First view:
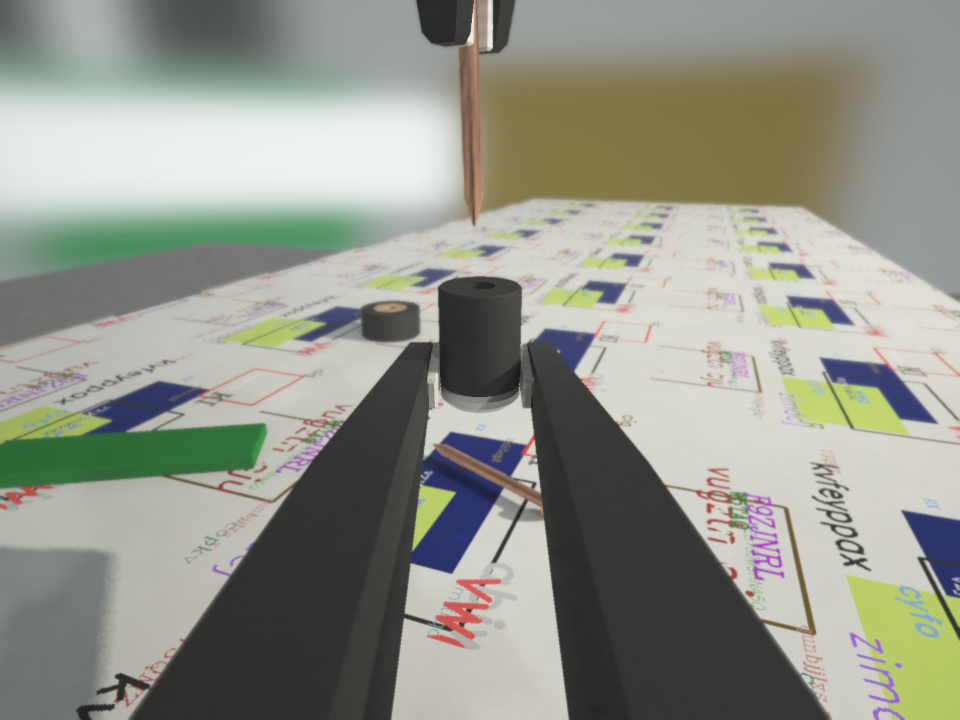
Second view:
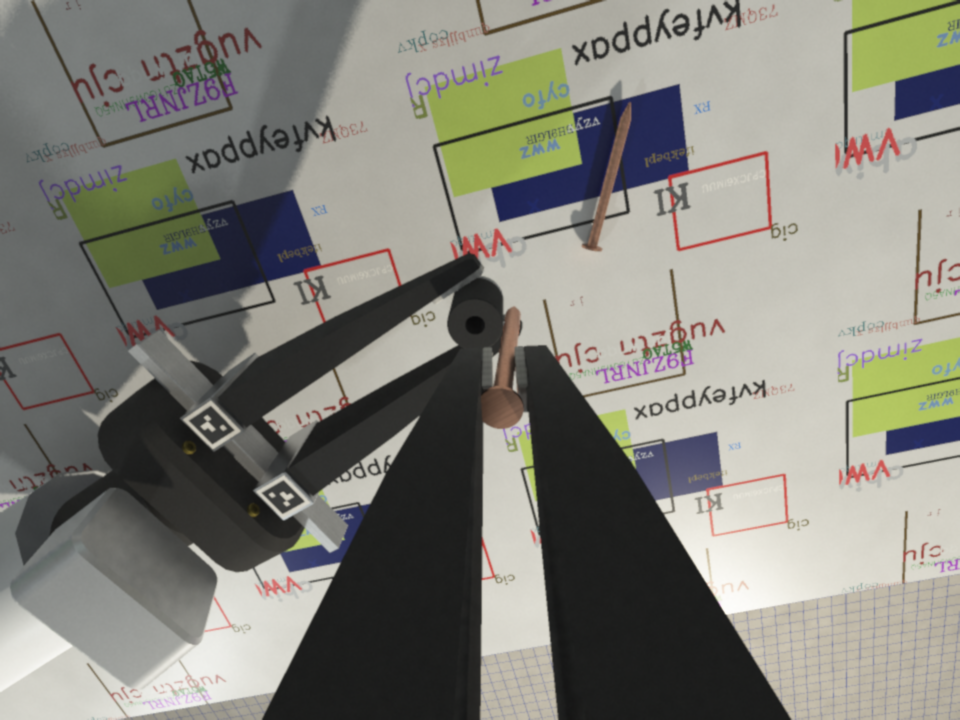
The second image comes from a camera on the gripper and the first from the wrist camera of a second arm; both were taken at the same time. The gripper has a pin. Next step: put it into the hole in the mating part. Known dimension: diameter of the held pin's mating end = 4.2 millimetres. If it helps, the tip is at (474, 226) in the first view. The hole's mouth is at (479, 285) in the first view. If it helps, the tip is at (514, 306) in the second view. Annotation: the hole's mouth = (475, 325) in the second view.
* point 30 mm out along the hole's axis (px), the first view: (480, 131)
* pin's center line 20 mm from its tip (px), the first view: (471, 131)
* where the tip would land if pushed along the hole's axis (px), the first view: (474, 269)
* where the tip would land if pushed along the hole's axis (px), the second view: (513, 296)
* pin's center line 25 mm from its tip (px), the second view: (509, 340)
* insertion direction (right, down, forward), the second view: [0.04, -0.42, 0.91]
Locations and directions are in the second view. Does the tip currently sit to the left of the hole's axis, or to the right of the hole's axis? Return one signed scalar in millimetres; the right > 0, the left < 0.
11
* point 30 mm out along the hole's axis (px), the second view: (469, 366)
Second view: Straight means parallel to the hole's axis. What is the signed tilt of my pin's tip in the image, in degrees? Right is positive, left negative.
3°
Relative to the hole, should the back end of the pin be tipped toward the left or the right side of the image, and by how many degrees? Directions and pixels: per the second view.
Toward the right side, 3 degrees
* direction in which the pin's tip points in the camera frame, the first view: [0.03, 0.91, 0.42]
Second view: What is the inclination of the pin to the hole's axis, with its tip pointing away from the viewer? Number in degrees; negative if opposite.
0
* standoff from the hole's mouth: 10 mm
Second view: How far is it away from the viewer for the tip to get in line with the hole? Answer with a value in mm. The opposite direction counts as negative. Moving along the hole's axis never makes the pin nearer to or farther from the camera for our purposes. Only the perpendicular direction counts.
10
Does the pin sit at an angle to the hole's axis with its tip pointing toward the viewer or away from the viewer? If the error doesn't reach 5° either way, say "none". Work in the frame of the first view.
none
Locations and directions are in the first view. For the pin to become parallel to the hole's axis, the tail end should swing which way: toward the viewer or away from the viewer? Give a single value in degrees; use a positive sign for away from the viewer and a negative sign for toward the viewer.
3
